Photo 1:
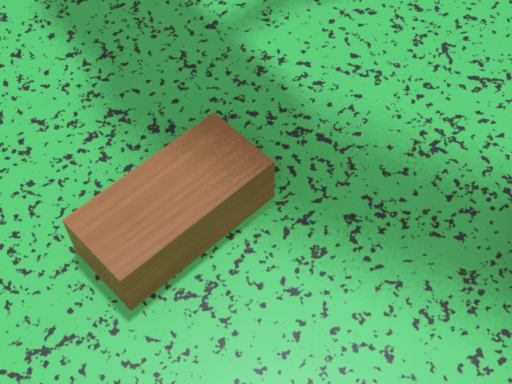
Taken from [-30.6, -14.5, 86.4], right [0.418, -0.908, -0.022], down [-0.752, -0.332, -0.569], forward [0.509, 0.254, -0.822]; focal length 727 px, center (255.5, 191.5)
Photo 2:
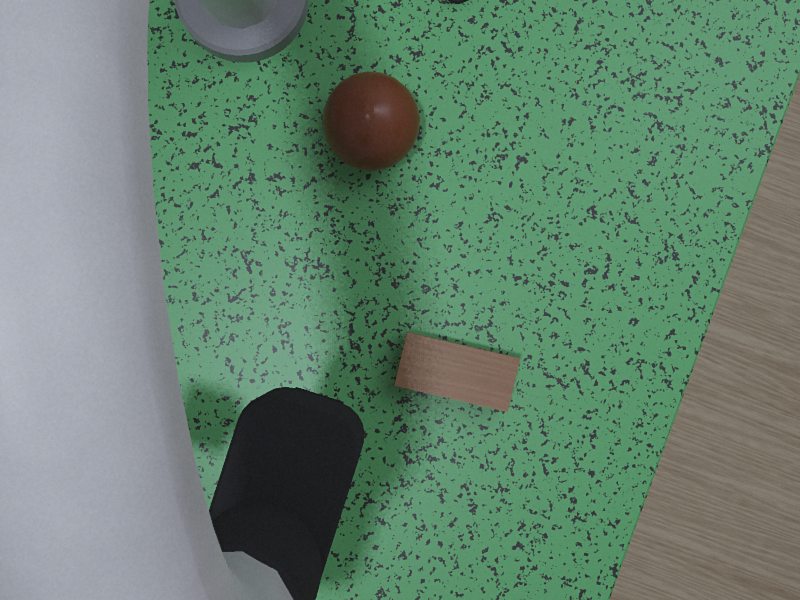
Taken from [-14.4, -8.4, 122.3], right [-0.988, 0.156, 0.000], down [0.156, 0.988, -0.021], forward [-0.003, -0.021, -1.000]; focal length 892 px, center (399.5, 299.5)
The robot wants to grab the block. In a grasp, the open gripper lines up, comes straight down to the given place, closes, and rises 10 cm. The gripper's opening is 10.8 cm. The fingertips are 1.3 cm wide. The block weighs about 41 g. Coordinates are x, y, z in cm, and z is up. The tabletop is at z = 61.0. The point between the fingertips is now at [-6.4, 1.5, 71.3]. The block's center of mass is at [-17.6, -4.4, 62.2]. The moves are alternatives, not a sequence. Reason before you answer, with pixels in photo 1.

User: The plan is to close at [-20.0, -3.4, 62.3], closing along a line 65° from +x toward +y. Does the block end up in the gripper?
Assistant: Open fingertips: [48, 162] and [207, 346]
Their height above the table: 1.3 cm
Way in: clear.
The fingers overlap it by 1.2 cm from their tips.
Width at the pads: 3.6 cm
Once gripped, the pads press on it head-on.
Weight: about 41 g
Center of mass: [174, 207], 2.6 cm horizontally from the middle of where it's gripped
The pads can hold that.
Answer: Yes.

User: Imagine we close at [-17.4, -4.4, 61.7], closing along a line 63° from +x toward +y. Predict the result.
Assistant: Open fingertips: [107, 132] and [261, 305]
Their height above the table: 0.7 cm
Way in: clear.
The fingers overlap it by 1.7 cm from their tips.
Width at the pads: 3.7 cm
Once gripped, the pads press on it about 5° from head-on.
Weight: about 41 g
Center of mass: [174, 207], 0.2 cm horizontally from the middle of where it's gripped
The pads can hold that.
Answer: It's held firmly, and lifts cleanly.

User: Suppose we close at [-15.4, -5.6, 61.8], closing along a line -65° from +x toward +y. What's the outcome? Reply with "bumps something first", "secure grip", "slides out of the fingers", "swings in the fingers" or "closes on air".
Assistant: Open fingertips: [96, 185] and [355, 179]
Their height above the table: 0.8 cm
Way in: clear.
The fingers overlap it by 1.7 cm from their tips.
Width at the pads: 4.7 cm
Once gripped, the pads press on it about 15° from head-on.
Weight: about 41 g
Center of mass: [174, 207], 1.9 cm horizontally from the middle of where it's gripped
The pads can hold that.
Answer: secure grip

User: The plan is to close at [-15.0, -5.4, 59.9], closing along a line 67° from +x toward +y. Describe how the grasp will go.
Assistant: Open fingertips: [152, 130] and [315, 279]
Their height above the table: -1.1 cm
Way in: a finger hits the table at [331, 260].
Answer: A finger hits the table on the way in.
